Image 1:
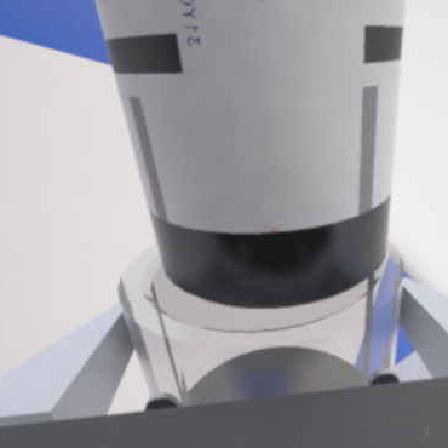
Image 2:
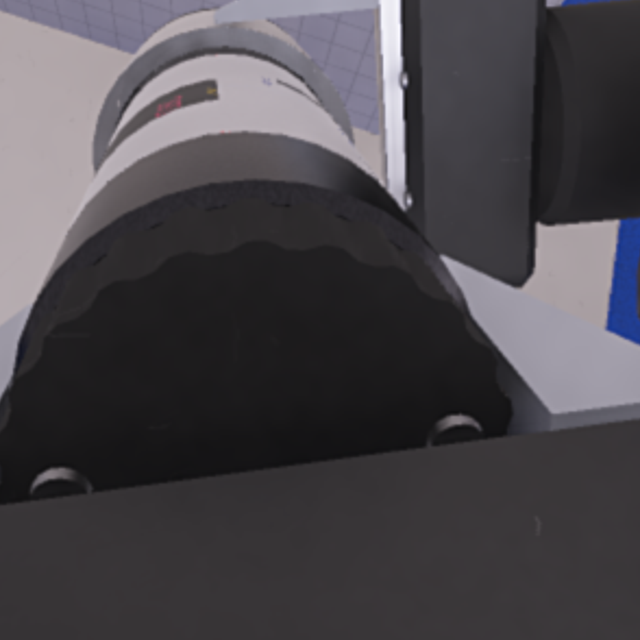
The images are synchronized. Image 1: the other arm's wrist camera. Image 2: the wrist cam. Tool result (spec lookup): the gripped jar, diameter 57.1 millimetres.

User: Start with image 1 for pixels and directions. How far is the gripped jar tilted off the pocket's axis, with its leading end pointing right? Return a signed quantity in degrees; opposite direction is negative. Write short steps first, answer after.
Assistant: Leading end at [276, 251]
30 mm back along its center line: [266, 132]
If it were straight, that would be at [266, 131]
The difference has a component of 0.3 px left
At about 4.44 px/mm, that's 0.3 / 4.44 = 0.1 mm
Its tail end leans asin(0.1 / 30) = 0° that way
So: 0
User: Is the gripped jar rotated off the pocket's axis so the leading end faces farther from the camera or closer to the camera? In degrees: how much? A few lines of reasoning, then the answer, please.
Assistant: Leading end at [276, 251]
30 mm back along its center line: [266, 132]
If it were straight, that would be at [266, 131]
The difference has a component of 0.3 px closer to the camera
At about 0.74 px/mm, that's 0.3 / 0.74 = 0.4 mm
Its tail end leans asin(0.4 / 30) = 1° that way, so its leading end points farther from the camera
So: farther, 1°
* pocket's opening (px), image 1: [263, 259]
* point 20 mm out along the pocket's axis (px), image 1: [256, 185]
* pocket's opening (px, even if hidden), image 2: [226, 163]
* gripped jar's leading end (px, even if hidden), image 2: [225, 152]
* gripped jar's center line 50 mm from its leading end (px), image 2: [232, 215]
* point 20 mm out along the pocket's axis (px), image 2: [227, 184]
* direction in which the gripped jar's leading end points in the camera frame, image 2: [-0.11, -0.39, 0.91]
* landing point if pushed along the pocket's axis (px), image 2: [225, 150]
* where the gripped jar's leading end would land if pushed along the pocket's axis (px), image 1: [277, 258]
